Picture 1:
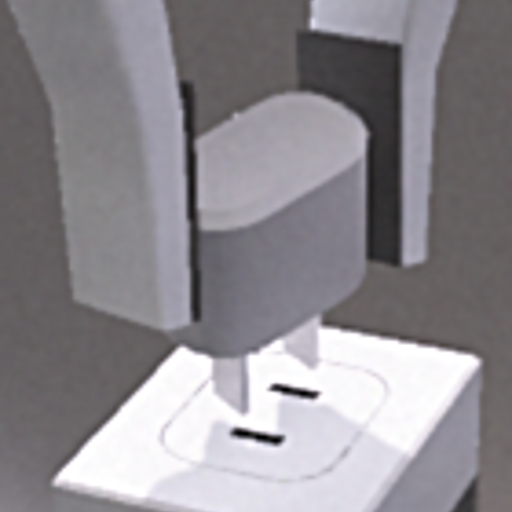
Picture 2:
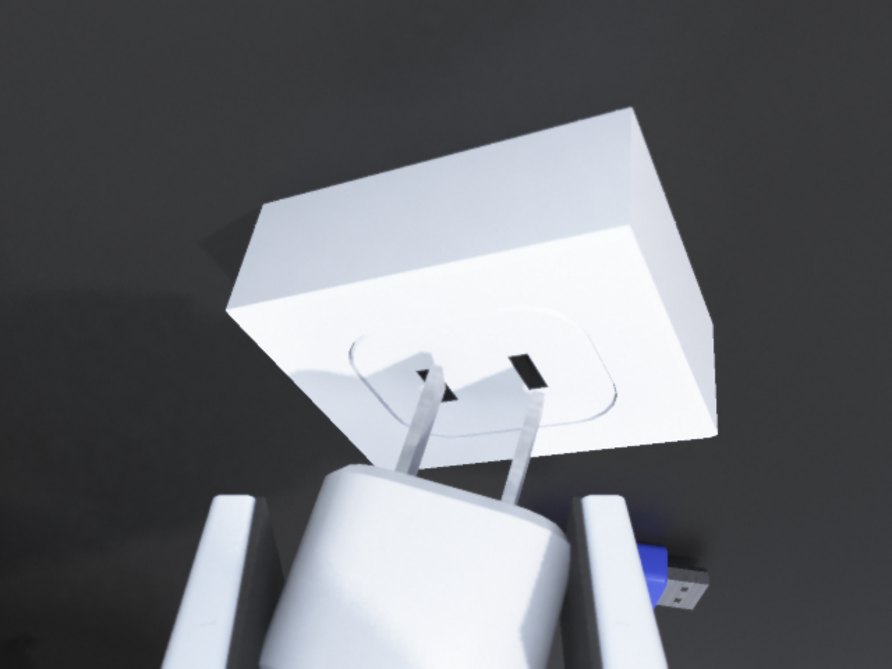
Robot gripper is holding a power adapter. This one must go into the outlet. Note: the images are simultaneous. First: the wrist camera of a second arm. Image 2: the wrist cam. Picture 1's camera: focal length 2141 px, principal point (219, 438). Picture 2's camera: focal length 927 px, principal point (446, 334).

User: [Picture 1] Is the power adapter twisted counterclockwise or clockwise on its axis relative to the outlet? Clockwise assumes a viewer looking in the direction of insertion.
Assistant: clockwise
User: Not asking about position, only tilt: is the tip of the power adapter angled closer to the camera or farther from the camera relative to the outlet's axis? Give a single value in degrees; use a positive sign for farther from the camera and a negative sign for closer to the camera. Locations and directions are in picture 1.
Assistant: 14
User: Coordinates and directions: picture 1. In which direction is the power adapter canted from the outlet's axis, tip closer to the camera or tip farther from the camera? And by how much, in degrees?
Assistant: farther, 14°
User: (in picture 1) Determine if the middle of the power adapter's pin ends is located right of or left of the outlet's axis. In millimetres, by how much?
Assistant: left, 1.2 mm
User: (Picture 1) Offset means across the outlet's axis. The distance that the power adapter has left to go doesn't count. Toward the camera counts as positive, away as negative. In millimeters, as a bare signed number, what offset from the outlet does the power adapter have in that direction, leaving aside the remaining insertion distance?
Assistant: -3.0
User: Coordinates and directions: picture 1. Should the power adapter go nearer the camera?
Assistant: Yes
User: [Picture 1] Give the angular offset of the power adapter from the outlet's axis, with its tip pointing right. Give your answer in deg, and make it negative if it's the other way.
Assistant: 0
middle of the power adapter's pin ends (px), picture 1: (266, 382)
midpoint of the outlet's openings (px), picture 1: (276, 413)
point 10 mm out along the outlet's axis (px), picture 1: (274, 349)
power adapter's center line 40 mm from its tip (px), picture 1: (258, 151)
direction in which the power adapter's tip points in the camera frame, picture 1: [0.04, 0.69, 0.72]
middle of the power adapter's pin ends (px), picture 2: (488, 387)
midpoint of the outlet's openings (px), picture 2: (482, 379)
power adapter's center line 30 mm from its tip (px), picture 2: (413, 628)
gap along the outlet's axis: 3.1 mm
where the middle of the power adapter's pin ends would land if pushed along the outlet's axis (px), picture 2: (491, 366)
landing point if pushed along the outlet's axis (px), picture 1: (267, 402)
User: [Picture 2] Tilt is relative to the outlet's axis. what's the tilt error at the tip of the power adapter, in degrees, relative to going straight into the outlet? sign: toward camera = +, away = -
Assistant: +11°
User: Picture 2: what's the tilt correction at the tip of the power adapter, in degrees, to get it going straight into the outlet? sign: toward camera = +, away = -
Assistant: -11°
